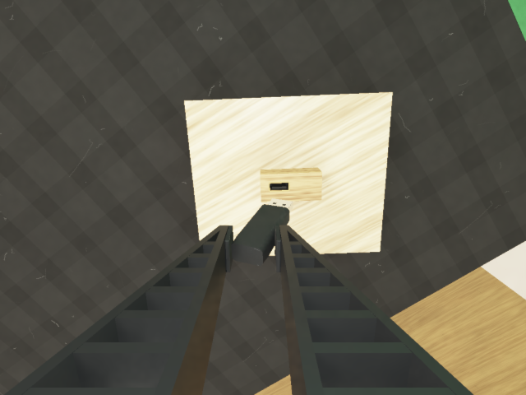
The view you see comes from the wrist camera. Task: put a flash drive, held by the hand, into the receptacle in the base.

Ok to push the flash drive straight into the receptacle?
Not yet. Tilt the flash drive's rear end 22 deg to the right and 5 deg nearer to the camera, pivoting on its tip. Twist it 2 deg anticlockwise, as seen from its rear end. Then guide it straight in.
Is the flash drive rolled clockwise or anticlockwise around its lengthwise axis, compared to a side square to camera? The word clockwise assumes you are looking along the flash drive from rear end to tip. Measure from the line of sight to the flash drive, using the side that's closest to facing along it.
anticlockwise
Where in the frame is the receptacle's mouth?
(279, 186)
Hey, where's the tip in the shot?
(282, 203)
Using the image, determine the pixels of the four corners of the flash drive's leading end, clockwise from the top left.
(272, 198), (293, 201), (292, 208), (272, 205)
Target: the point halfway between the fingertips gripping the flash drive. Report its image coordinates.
(254, 239)
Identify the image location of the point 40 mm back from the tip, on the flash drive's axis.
(255, 242)
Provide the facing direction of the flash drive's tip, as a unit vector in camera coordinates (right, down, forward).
[0.36, -0.41, 0.84]
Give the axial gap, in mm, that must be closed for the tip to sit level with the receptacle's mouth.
Unclear at this size: about 33 to 54 mm. A closer look would settle it.
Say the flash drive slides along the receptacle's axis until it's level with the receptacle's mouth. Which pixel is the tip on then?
(279, 186)
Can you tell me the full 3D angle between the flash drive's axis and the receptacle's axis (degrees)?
23 deg
